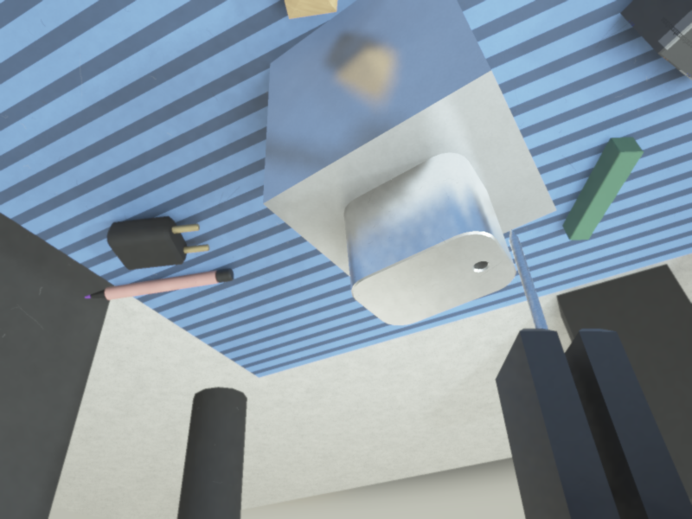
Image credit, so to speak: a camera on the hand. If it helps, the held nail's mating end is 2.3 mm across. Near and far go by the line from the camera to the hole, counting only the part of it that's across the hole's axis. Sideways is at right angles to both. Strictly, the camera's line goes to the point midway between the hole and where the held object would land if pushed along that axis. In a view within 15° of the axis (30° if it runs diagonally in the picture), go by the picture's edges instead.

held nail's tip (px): (510, 229)
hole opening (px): (481, 266)
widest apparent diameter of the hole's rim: 15 px
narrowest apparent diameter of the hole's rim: 8 px
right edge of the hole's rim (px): (488, 264)
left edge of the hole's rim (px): (474, 268)
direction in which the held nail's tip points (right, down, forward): [0.01, -0.75, 0.66]
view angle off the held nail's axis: 48 degrees
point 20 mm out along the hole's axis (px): (499, 325)
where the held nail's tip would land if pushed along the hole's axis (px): (499, 201)
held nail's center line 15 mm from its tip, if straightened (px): (530, 280)

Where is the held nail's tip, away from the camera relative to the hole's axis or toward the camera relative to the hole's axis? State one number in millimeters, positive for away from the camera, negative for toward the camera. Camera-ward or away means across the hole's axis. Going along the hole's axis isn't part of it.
-25

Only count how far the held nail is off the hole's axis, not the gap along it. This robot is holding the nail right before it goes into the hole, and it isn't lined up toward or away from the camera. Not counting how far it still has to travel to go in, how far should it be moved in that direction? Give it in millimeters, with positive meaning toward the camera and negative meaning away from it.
-25 mm

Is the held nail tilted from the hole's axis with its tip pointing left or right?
right

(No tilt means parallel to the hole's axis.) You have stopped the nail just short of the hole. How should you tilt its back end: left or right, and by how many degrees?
Right, 3°

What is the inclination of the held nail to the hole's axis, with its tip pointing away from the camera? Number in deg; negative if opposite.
5
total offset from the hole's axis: 27 mm
